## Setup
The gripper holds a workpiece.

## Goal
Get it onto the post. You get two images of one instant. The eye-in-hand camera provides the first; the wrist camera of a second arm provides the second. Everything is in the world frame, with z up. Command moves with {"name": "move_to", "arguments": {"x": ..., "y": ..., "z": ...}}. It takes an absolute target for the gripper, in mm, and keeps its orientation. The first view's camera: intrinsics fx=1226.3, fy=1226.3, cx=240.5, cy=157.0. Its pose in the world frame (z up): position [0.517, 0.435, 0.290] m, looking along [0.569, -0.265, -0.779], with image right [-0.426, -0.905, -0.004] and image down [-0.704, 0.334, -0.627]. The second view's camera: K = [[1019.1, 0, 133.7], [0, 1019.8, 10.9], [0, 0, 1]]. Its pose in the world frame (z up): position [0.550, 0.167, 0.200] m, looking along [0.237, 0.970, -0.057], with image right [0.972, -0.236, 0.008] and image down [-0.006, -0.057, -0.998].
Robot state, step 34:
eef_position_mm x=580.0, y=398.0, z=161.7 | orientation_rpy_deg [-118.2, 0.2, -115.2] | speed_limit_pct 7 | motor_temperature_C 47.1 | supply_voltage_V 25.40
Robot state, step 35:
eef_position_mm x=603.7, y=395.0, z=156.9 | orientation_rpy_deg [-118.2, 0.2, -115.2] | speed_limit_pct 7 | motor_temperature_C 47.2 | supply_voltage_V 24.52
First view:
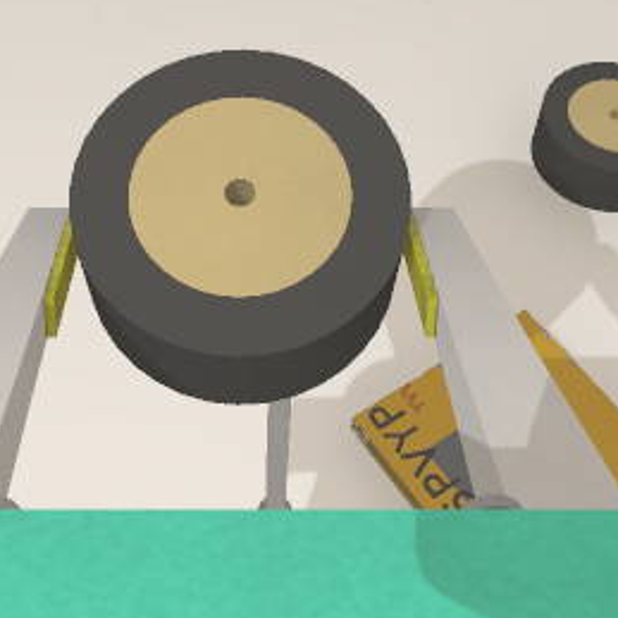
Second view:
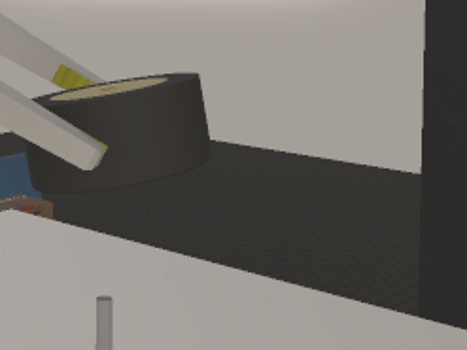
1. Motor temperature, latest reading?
47.2 C

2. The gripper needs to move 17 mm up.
{"name": "move_to", "arguments": {"x": 603.7, "y": 395.0, "z": 173.9}}
